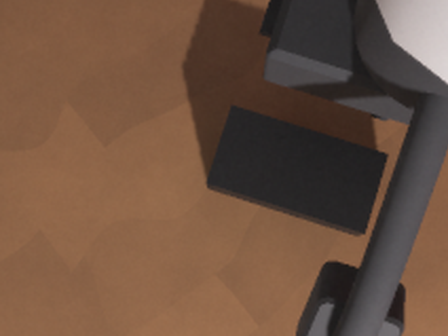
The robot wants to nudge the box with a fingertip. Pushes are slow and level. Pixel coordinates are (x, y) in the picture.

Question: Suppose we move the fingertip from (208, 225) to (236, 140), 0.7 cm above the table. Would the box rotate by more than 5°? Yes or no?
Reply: Yes
